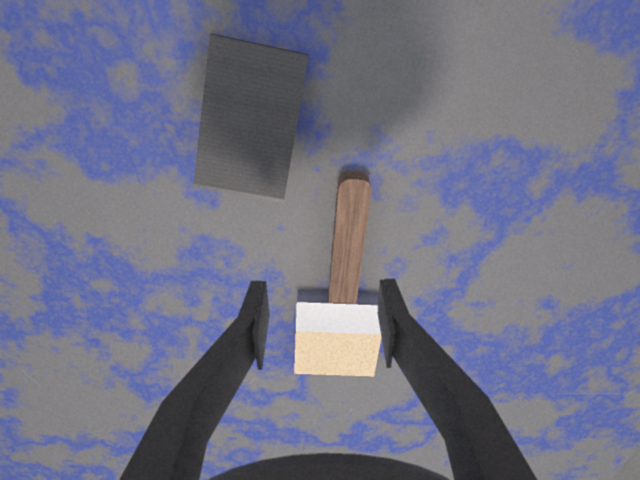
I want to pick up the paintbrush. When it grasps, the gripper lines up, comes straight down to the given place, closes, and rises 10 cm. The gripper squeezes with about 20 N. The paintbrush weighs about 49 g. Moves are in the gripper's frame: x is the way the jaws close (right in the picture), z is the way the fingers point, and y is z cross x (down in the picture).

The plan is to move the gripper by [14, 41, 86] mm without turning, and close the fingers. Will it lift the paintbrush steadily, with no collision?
Yes

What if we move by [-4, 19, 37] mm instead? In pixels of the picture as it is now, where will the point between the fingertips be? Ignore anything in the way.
[315, 276]

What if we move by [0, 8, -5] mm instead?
[323, 321]
